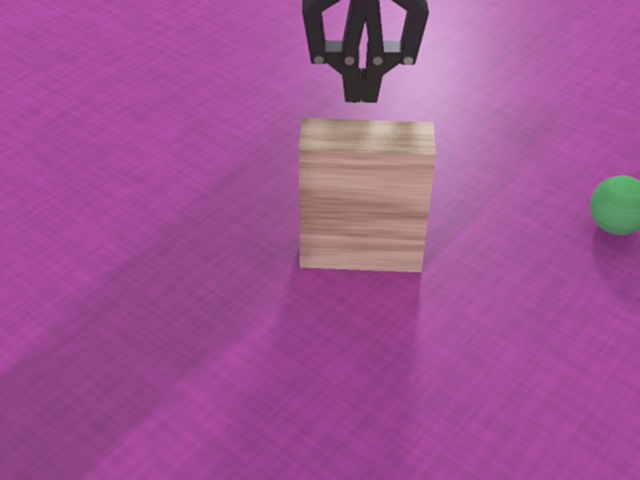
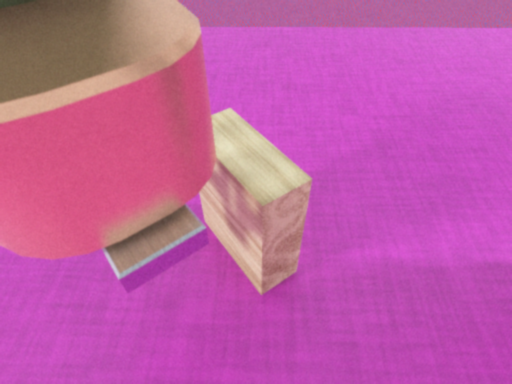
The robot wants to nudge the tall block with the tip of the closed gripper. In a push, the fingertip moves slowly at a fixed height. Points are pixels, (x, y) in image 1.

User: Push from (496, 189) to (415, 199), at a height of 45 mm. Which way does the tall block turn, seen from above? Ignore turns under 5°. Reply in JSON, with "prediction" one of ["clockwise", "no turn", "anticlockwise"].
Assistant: {"prediction": "clockwise"}
